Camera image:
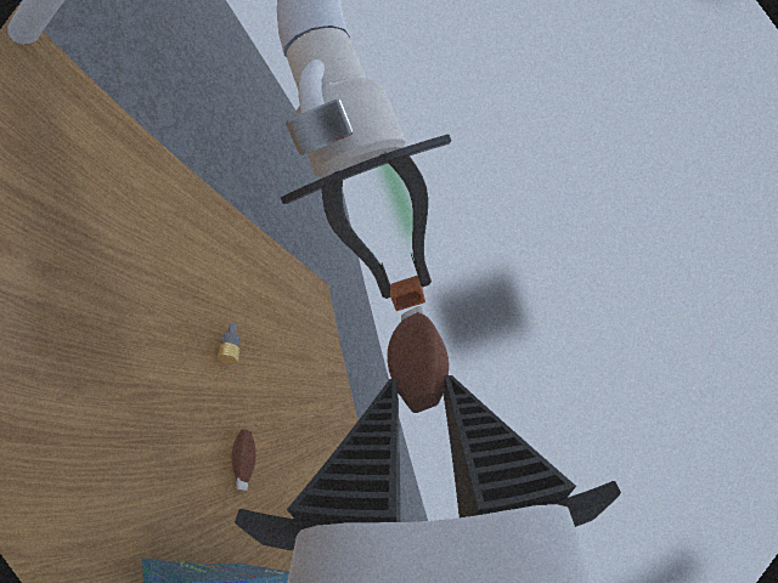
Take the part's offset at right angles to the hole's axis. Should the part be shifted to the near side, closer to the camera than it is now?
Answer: Yes
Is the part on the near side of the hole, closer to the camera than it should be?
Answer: No
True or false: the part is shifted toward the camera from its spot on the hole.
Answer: False
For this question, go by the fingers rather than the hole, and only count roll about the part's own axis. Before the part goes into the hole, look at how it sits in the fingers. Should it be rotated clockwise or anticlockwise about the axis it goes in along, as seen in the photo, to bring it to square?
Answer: It should be rotated clockwise.
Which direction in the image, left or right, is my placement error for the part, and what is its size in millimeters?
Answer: Right, 2.2 mm
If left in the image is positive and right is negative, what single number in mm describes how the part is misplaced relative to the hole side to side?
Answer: -2.2 mm
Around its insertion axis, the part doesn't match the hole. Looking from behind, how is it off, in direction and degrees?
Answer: Counter-clockwise by 10°
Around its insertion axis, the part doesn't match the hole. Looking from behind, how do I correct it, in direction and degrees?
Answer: Clockwise by 10°
